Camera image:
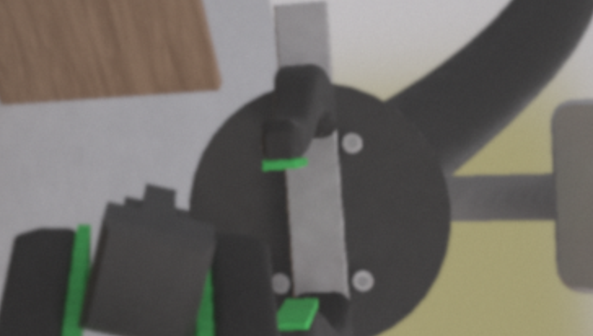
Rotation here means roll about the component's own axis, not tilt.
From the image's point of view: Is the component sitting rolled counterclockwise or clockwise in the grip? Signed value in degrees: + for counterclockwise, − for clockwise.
-11
